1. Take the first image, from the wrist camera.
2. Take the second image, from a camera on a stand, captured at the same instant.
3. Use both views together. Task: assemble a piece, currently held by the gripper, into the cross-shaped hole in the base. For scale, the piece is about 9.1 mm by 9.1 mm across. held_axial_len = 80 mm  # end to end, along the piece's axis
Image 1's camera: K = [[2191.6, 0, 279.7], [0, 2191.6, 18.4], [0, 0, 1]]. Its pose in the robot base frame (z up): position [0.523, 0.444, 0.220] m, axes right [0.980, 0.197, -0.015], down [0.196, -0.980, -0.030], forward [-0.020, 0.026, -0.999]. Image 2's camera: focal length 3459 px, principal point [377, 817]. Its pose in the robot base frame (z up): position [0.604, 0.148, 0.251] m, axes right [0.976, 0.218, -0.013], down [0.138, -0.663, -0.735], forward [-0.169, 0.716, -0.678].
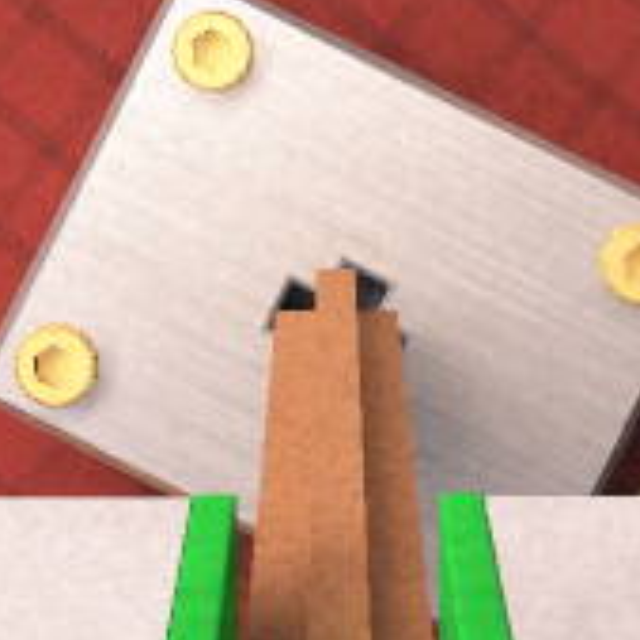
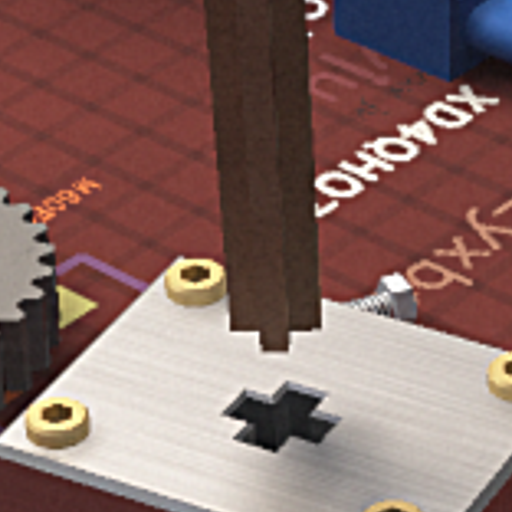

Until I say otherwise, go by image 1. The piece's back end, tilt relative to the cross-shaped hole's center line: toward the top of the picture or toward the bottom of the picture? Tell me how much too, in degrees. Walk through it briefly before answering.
Leading end at [336, 326]
50 mm back along its center line: [338, 587]
If it were straight, that would be at [346, 431]
The difference has a component of 157.8 px toward the bottom of the picture
At about 19.03 px/mm, that's 157.8 / 19.03 = 8.3 mm
Its back end leans asin(8.3 / 50) = 10° that way, so its leading end points toward the top of the picture
=> 10 degrees down

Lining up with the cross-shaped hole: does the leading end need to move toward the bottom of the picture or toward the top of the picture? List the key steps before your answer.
Leading end at [336, 326], cross-shaped hole at [338, 334]
Gap along the axis ≈ 10.1 mm
Pushed straight in, it lands at [335, 312]
Its miss has a component of 21.3 px toward the top of the picture
Scale that way ≈ 12.52 px/mm
Offset = 21.3 / 12.52 = 1.7 mm
=> down

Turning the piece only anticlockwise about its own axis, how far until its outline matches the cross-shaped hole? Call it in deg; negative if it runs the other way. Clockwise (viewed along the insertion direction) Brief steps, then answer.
Across its leading end, its midline runs from [276, 327] to [396, 326]
Matched to the cross-shaped hole, that would run from [282, 300] to [390, 352]
So it's rolled about 27° anticlockwise
=> -27

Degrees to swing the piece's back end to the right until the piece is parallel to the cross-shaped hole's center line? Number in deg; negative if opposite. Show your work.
Leading end at [336, 326]
50 mm back along its center line: [338, 587]
If it were straight, that would be at [346, 431]
The difference has a component of 8.2 px to the left
At about 18.92 px/mm, that's 8.2 / 18.92 = 0.4 mm
Its back end leans asin(0.4 / 50) = 0° that way
=> 0
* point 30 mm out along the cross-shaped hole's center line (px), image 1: [343, 385]
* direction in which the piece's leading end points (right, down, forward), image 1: [0.02, -0.14, 0.99]
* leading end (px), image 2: [276, 323]
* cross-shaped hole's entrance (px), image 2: [281, 416]
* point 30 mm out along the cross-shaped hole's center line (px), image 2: [271, 160]
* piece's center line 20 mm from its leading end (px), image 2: [266, 171]
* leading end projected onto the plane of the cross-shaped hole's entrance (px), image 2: [279, 406]

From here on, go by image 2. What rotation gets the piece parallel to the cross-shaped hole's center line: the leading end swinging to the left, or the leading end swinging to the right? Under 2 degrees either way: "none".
none
